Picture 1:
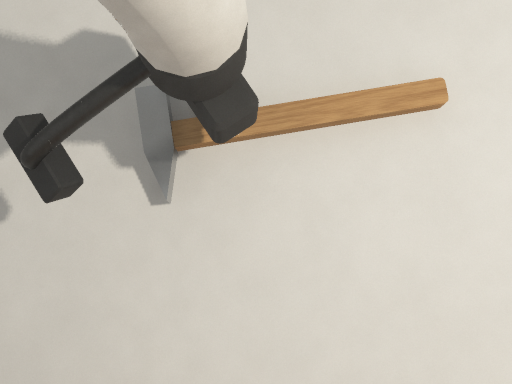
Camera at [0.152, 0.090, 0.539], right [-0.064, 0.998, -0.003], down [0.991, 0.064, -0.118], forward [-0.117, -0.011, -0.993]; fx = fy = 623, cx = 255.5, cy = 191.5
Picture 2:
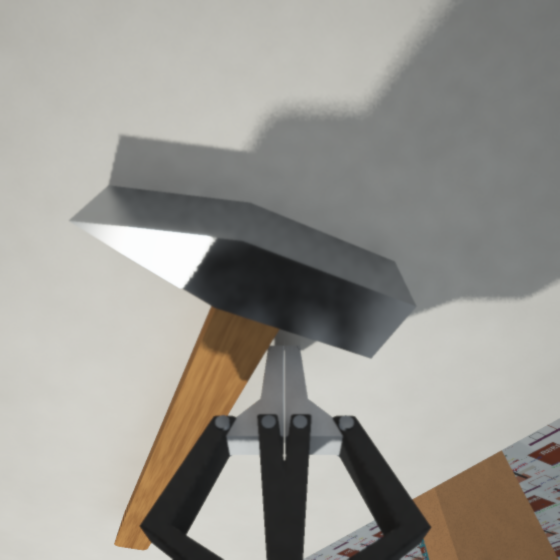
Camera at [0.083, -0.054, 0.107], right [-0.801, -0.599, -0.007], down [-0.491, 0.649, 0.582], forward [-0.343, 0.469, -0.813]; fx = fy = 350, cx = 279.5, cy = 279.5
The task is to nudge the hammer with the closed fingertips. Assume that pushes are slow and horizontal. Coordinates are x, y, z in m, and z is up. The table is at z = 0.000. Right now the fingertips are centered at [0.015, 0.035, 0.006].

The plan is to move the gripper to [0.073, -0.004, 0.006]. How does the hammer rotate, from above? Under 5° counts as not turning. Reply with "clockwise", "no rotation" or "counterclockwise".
clockwise

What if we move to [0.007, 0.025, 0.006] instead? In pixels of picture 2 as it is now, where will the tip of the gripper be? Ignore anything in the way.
[312, 350]
